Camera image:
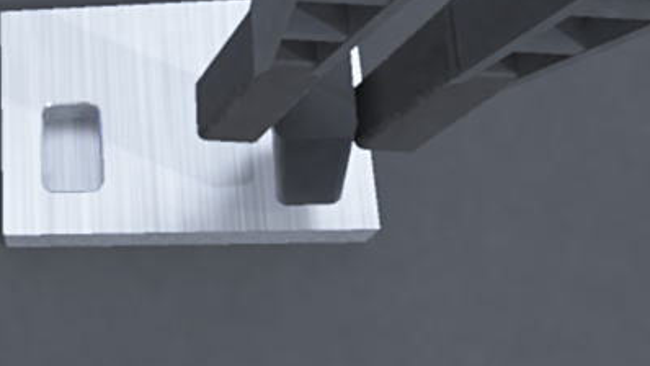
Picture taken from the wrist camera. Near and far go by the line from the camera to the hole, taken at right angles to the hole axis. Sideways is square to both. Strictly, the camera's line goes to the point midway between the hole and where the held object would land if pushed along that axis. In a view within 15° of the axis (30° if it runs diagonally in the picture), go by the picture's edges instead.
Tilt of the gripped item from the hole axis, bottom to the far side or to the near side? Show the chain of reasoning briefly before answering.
Bottom at (306, 157)
30 mm back along its center line: (310, 100)
If it were straight, that would be at (347, 95)
The difference has a component of 13.1 px to the near side
At about 6.31 px/mm, that's 13.1 / 6.31 = 2.1 mm
Its top leans asin(2.1 / 30) = 4° that way, so its bottom points to the far side
Answer: Far side
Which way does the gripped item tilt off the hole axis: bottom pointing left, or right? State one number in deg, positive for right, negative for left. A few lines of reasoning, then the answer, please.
Bottom at (306, 157)
30 mm back along its center line: (310, 100)
If it were straight, that would be at (347, 95)
The difference has a component of 33.7 px left
At about 7.26 px/mm, that's 33.7 / 7.26 = 4.6 mm
Its top leans asin(4.6 / 30) = 9° that way, so its bottom points right
Answer: 9
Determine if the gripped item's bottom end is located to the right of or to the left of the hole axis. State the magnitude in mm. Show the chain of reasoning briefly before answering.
Bottom at (306, 157), hole at (71, 146)
Gap along the axis ≈ 10.3 mm
Pushed straight in, it lands at (294, 174)
Its miss has a component of 221.0 px right
Scale that way ≈ 5.59 px/mm
Offset = 221.0 / 5.59 = 39.5 mm
Answer: Right, 39.5 mm
